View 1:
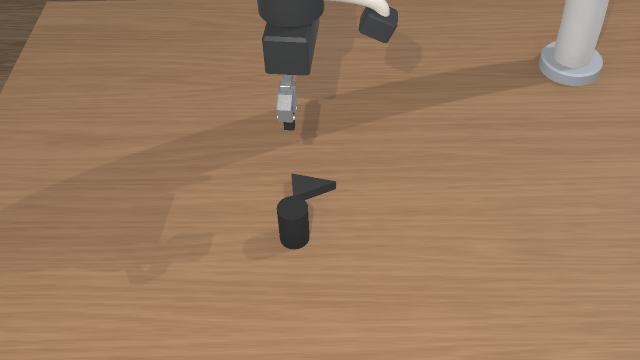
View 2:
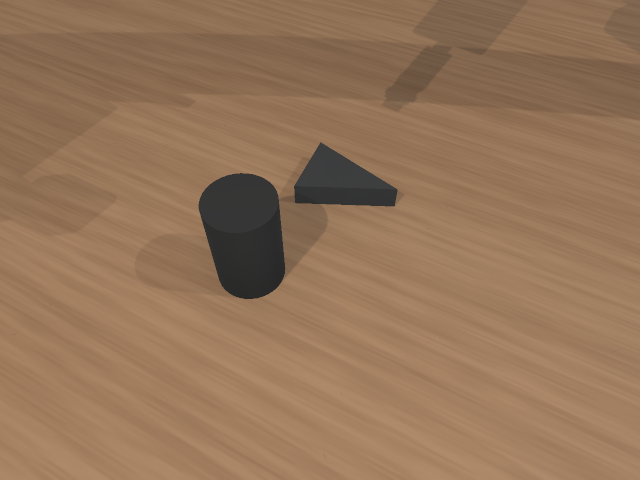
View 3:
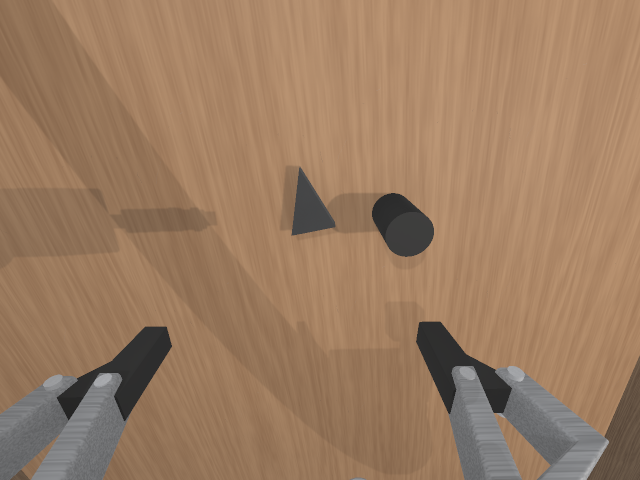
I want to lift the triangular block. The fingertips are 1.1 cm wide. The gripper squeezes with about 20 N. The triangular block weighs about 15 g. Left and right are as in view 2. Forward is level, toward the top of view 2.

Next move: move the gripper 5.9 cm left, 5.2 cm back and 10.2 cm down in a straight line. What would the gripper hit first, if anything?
Nothing
